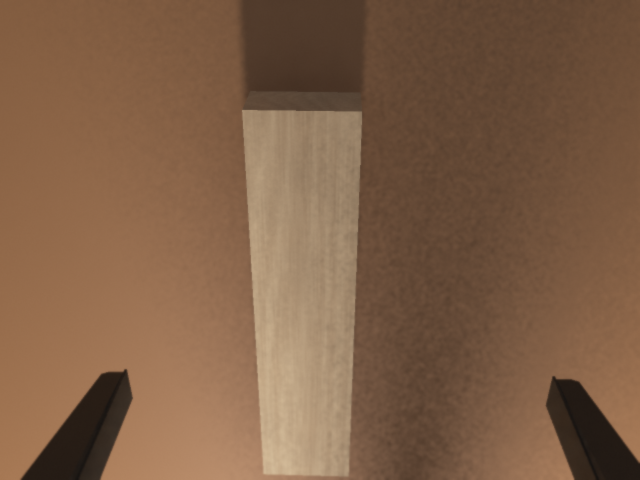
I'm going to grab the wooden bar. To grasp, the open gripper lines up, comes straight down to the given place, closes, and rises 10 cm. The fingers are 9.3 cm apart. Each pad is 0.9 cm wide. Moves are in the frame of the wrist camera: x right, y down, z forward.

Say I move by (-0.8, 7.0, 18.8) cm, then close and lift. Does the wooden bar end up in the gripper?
Yes.

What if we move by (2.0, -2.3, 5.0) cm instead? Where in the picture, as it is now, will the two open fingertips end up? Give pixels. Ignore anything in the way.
(244, 269) and (554, 273)

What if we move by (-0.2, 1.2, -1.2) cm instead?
(104, 454) and (563, 463)
